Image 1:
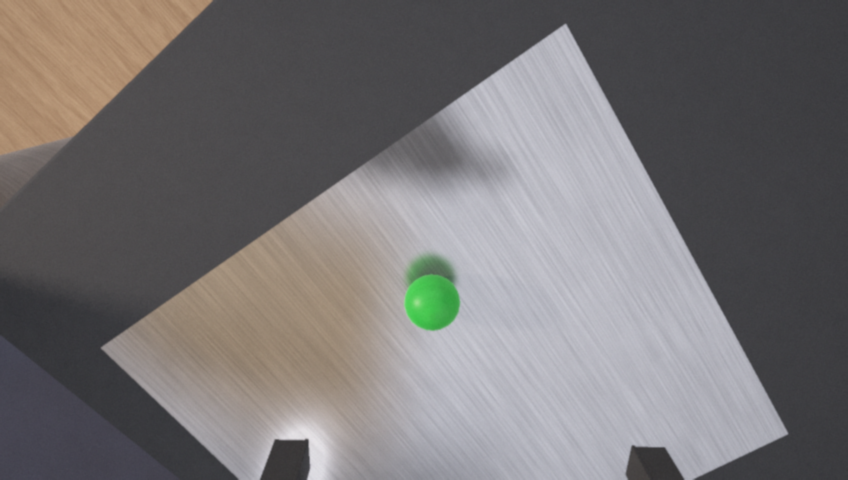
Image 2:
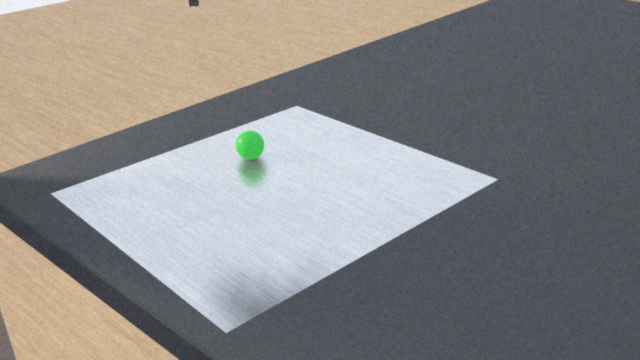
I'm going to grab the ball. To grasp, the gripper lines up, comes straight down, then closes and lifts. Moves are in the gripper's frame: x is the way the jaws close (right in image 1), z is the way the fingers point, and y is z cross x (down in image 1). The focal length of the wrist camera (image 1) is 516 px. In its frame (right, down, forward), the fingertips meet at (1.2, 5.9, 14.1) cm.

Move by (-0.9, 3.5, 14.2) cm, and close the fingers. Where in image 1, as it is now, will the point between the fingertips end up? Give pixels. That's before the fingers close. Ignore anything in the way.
(428, 315)

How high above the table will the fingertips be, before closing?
1.5 cm

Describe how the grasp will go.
It's held firmly, and lifts cleanly.
